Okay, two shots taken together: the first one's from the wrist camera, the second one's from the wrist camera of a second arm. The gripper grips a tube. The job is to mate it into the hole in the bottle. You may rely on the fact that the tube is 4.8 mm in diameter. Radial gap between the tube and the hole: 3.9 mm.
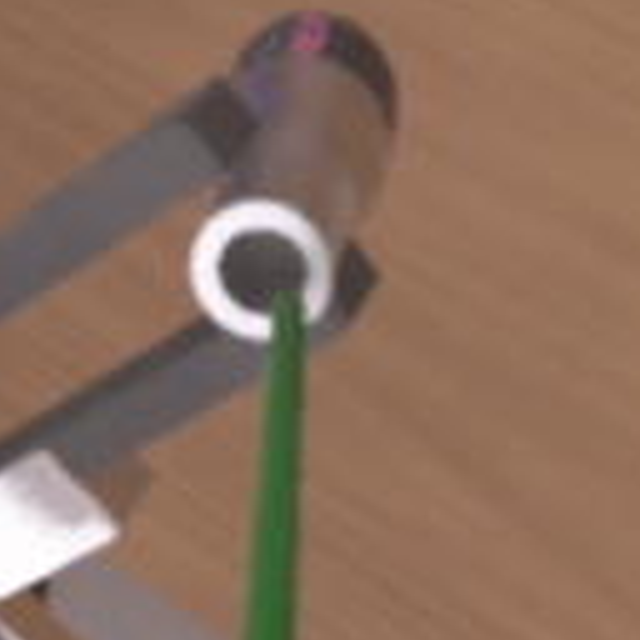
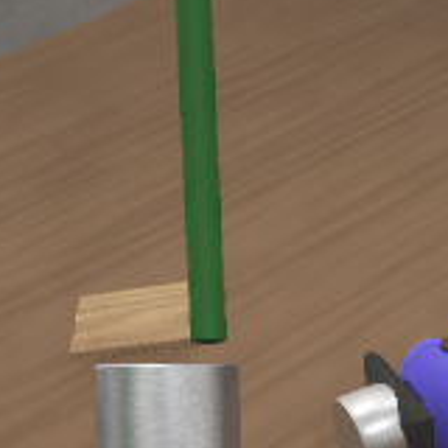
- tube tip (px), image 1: (289, 310)
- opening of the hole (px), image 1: (262, 272)
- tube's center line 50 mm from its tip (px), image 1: (281, 427)
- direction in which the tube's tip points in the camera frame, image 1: [-0.06, -0.46, 0.88]
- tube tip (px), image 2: (208, 341)
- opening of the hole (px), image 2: (166, 364)
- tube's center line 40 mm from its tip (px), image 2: (194, 35)
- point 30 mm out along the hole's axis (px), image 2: (159, 127)
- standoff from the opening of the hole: 0.30 cm
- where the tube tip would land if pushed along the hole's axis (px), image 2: (209, 364)
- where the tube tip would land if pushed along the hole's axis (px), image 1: (291, 302)
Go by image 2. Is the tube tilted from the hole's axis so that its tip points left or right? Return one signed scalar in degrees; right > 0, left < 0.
1
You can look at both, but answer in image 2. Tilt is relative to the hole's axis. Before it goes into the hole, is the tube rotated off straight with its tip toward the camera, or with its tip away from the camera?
It's rotated with its tip toward the camera.
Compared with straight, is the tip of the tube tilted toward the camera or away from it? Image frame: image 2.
The tip is tilted 7° toward the camera.
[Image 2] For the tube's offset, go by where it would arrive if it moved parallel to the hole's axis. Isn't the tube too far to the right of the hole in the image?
Yes
